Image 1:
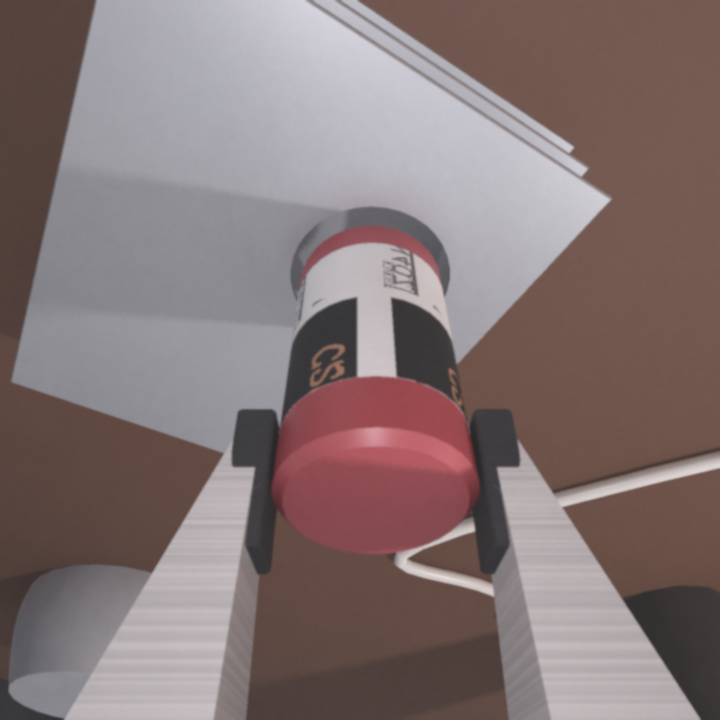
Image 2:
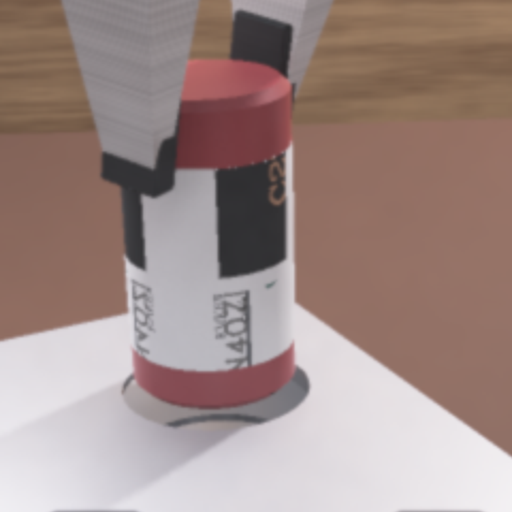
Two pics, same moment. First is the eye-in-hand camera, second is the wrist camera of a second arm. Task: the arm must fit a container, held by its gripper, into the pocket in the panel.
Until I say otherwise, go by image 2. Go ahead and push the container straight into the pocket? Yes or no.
Yes. It's lined up and straight, so slide it straight in.
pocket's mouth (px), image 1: [370, 280]
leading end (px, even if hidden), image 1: [370, 284]
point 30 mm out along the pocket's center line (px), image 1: [371, 355]
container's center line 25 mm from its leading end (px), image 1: [371, 346]
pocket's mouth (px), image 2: [216, 386]
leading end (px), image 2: [214, 376]
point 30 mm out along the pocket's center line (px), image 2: [210, 260]
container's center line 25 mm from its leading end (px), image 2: [210, 272]
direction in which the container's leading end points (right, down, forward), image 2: [0.03, 0.90, 0.44]
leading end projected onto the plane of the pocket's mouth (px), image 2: [214, 386]
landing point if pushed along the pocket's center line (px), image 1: [370, 279]
